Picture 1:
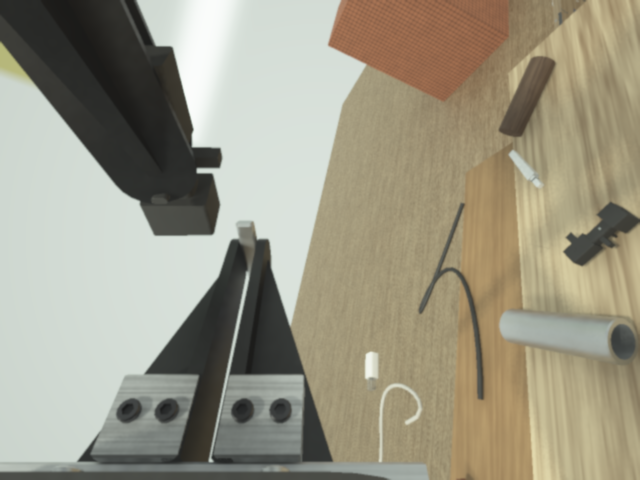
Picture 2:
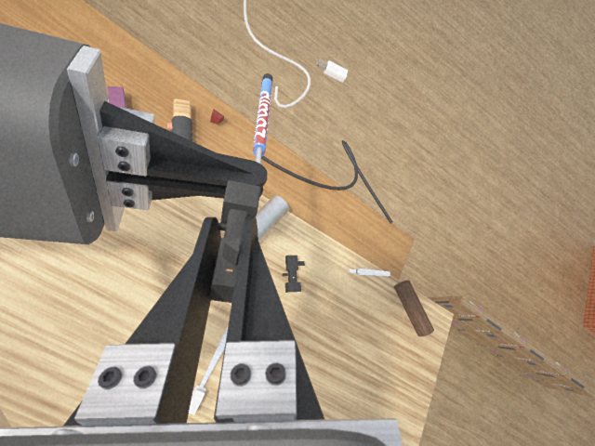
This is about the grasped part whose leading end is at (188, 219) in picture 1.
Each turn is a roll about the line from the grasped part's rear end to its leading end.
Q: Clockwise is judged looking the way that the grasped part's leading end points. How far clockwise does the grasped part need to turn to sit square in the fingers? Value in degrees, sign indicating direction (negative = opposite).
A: -16

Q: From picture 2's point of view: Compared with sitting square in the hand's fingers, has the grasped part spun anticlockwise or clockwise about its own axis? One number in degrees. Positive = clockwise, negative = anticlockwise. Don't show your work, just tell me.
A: +16

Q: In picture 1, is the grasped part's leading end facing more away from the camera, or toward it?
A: Away
